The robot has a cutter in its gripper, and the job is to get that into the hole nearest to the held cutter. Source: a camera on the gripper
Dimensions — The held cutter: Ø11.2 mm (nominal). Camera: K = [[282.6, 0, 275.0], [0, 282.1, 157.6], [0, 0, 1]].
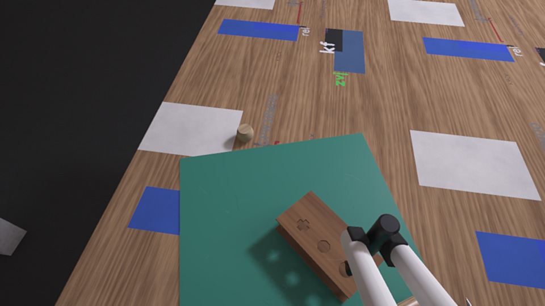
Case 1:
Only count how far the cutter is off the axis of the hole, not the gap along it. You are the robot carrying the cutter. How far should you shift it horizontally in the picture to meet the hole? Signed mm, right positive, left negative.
+2 mm
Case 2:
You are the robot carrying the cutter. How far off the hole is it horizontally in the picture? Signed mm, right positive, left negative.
-2 mm
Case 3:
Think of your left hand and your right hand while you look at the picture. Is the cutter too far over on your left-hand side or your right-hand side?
It's too far over on the left-hand side.
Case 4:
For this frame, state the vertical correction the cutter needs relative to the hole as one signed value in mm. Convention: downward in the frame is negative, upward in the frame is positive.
+3 mm
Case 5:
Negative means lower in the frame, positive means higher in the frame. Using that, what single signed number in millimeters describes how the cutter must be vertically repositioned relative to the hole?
+3 mm
